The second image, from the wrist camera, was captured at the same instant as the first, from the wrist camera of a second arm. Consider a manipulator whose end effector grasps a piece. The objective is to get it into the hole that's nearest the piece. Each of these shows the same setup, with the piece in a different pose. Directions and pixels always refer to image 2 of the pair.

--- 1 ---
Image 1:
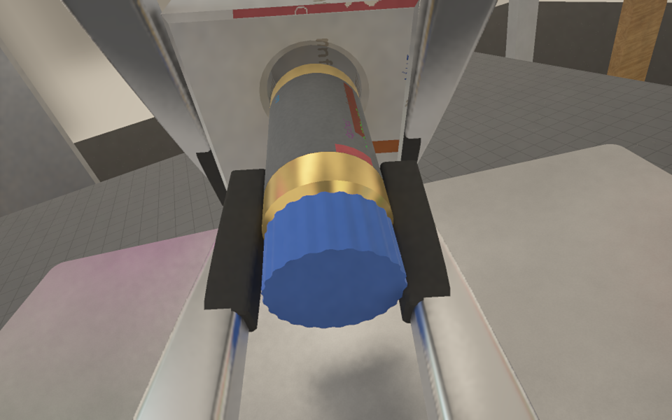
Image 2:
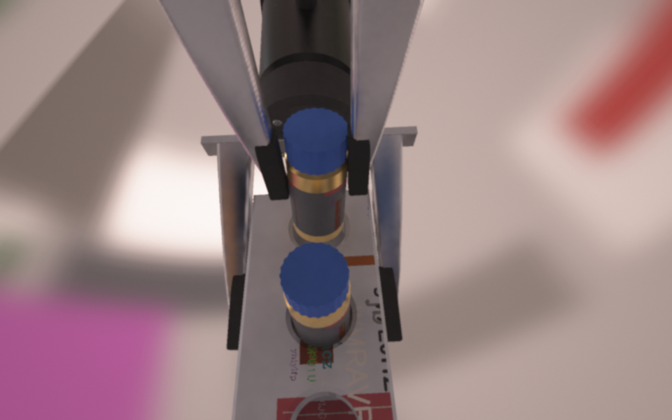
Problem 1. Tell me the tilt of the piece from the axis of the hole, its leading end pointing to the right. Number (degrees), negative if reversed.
-2.6

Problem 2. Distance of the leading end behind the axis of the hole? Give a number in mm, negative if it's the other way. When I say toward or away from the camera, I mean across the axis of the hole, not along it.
-0.2

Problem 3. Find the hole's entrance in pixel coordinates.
[319, 226]

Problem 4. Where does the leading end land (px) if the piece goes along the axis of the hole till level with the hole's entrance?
[319, 227]

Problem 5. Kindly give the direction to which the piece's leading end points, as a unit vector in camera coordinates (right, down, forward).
[-0.02, 0.58, 0.81]

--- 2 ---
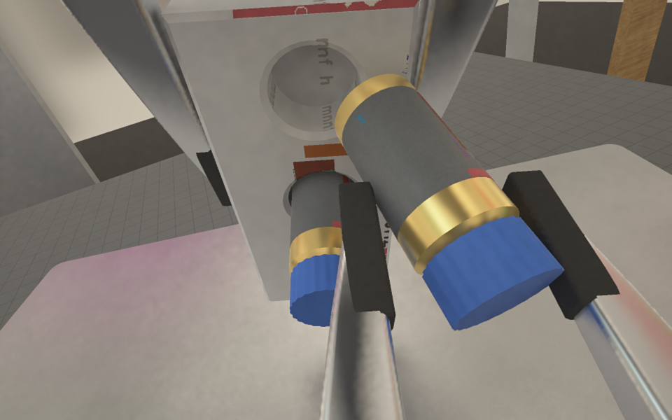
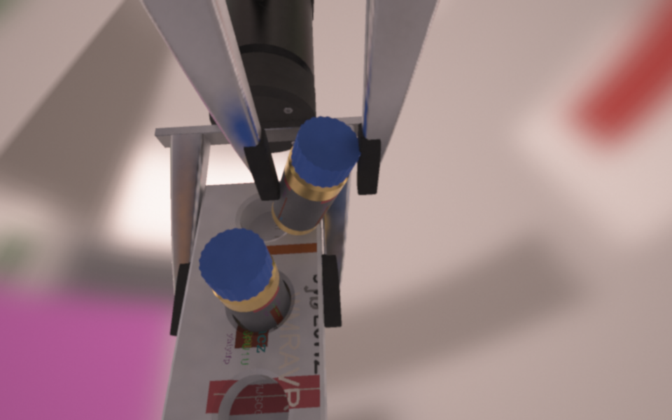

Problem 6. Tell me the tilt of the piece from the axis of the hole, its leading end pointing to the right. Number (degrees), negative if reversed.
-15.6

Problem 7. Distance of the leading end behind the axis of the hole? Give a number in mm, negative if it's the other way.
-7.2

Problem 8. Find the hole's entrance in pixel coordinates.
[265, 215]

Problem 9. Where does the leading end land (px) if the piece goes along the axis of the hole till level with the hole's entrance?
[297, 218]

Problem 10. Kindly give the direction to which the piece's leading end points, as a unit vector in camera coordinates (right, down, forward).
[-0.29, 0.42, 0.86]

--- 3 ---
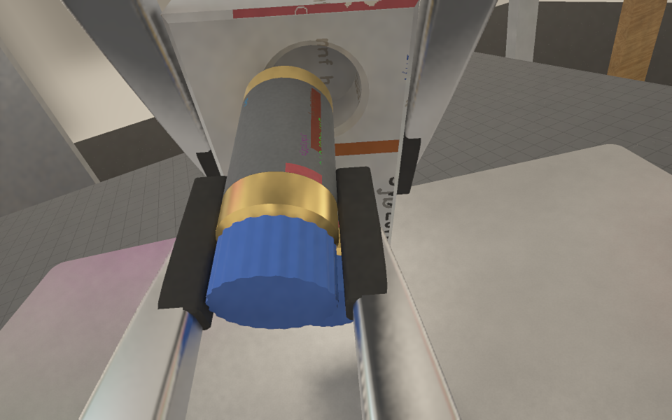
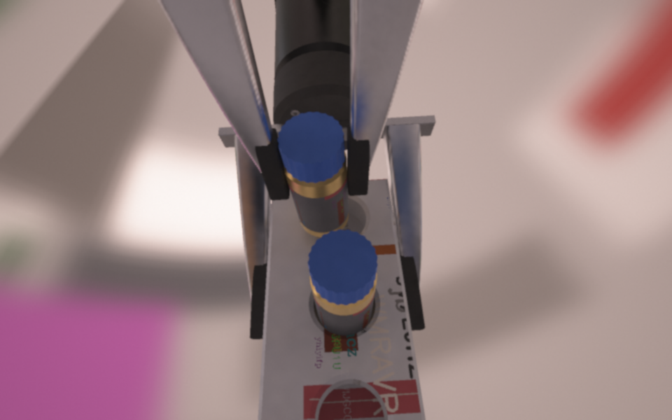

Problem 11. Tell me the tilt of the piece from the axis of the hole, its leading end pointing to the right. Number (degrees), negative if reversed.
1.3

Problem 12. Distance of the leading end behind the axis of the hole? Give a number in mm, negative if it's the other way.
-0.2

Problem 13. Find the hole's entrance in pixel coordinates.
[339, 216]

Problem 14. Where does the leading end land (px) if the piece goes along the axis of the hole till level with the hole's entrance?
[324, 218]

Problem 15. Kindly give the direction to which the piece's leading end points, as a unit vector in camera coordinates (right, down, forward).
[0.05, 0.47, 0.88]
